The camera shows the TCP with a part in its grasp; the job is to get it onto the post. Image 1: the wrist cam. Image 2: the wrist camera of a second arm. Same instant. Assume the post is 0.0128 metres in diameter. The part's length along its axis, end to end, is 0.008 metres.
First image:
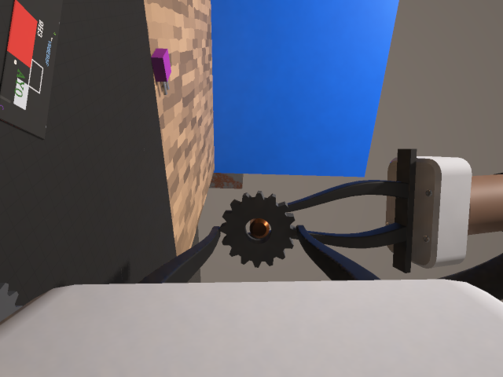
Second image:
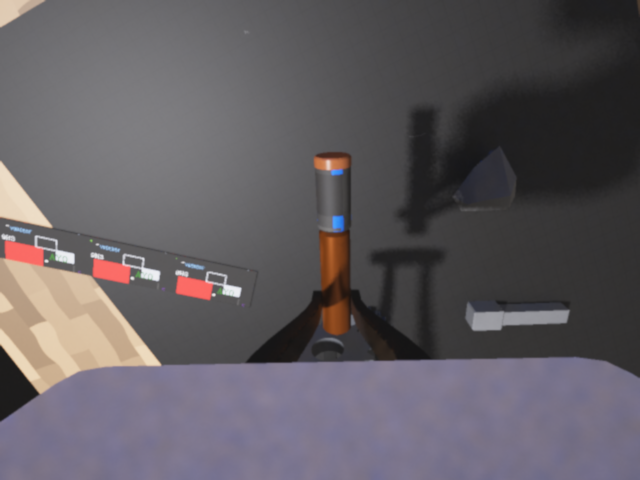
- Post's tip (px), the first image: (259, 229)
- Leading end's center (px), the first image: (258, 226)
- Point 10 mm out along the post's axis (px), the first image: (259, 233)
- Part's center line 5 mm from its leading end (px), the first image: (258, 229)
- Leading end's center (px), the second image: (327, 348)
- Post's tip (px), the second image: (337, 329)
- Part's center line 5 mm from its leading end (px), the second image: (328, 357)
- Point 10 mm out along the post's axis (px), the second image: (337, 347)
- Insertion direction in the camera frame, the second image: [-0.03, -0.92, -0.39]
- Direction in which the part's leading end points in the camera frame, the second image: [-0.07, -0.90, -0.44]
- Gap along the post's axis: 11.3 mm
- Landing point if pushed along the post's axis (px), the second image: (326, 328)
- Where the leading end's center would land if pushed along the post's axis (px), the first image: (258, 222)
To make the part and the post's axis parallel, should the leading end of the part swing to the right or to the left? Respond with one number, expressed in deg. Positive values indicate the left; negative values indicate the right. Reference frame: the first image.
3
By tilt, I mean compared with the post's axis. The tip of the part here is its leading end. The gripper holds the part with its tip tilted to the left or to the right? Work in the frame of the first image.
The tip is tilted to the right.
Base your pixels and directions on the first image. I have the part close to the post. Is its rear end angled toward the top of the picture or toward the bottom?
Bottom
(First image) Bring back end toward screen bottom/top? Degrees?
Toward screen top, 2°
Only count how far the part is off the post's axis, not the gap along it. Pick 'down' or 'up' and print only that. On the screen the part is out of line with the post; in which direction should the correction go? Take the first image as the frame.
down
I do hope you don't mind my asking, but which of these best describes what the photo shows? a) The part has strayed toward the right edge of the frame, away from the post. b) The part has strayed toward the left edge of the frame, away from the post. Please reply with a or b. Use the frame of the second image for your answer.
b
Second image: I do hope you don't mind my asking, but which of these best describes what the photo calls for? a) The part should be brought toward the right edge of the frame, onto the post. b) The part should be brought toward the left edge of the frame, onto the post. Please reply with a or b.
a
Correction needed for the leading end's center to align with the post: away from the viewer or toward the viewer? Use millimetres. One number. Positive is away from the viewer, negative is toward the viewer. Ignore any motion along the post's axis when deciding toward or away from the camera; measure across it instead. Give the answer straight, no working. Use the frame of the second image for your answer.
-0.6
